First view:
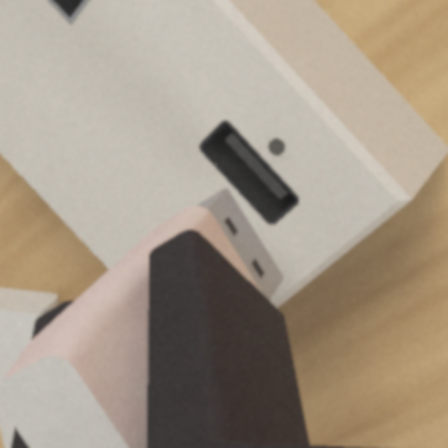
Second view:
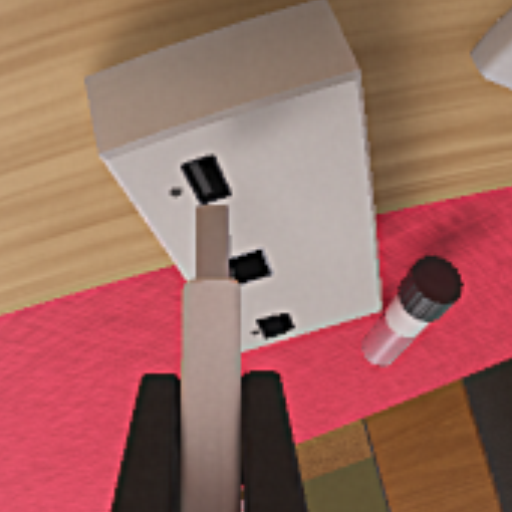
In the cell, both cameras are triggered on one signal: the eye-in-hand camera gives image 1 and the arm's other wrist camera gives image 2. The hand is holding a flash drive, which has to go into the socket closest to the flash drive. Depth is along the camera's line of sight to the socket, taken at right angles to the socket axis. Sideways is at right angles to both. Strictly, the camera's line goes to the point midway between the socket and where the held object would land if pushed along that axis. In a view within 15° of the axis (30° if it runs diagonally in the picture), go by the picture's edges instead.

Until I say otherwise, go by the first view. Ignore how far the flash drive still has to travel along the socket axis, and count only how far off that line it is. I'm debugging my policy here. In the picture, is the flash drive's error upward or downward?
Downward

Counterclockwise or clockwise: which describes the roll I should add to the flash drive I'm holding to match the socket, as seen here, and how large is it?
Counterclockwise, 11.8°.

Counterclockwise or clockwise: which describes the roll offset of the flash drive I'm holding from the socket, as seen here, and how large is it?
Clockwise, 11.8°.

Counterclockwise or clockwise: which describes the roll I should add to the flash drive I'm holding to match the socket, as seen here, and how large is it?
Counterclockwise, 11.8°.

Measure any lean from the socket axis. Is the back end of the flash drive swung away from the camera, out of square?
No
